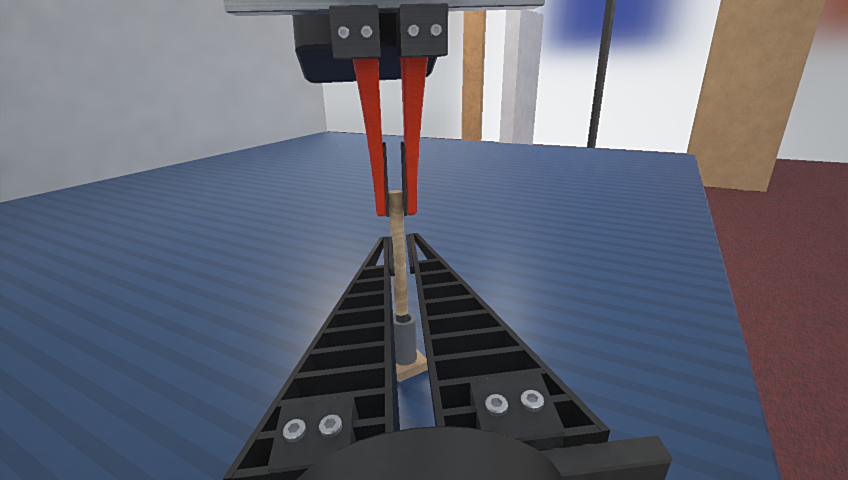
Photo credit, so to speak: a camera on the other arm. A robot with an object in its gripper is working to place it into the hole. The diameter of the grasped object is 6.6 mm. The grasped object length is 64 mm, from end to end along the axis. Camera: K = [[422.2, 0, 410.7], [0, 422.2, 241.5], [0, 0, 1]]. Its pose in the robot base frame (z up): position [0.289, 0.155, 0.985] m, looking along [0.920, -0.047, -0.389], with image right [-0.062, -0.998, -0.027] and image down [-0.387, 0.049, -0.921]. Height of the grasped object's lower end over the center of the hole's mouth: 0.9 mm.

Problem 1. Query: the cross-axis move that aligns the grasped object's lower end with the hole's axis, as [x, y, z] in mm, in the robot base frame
[-3.4, -0.6, 0.0]
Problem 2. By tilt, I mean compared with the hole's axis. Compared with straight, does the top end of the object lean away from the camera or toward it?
away
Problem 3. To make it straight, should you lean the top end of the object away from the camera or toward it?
toward
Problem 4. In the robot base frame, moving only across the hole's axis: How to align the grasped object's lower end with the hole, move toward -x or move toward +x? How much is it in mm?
-x, 3.4 mm
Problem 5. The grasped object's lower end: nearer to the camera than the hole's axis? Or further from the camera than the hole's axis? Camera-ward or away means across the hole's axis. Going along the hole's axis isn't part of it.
Further
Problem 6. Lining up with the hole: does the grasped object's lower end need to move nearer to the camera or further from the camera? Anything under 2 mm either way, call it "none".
Nearer
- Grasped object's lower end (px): [401, 313]
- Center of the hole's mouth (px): [403, 318]
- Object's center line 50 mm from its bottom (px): [396, 221]
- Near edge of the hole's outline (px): [403, 322]
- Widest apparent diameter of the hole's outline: 15 px
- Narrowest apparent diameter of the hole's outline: 8 px
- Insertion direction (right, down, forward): [0.03, 0.92, 0.39]
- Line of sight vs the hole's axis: 57°
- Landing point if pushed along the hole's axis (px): [401, 314]
